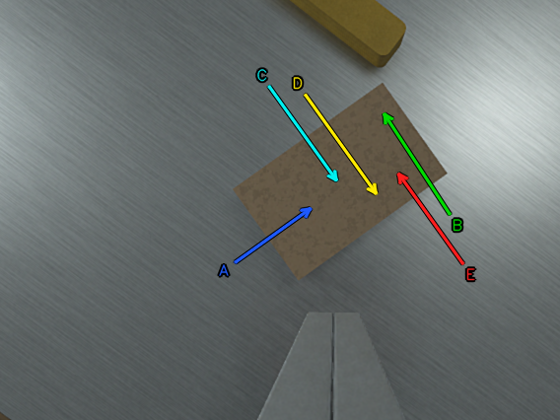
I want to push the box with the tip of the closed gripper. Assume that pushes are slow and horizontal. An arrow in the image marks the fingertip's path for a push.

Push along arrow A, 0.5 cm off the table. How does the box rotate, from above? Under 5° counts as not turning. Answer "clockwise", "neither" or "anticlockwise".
neither

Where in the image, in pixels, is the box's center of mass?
(340, 183)

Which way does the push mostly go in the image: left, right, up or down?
right
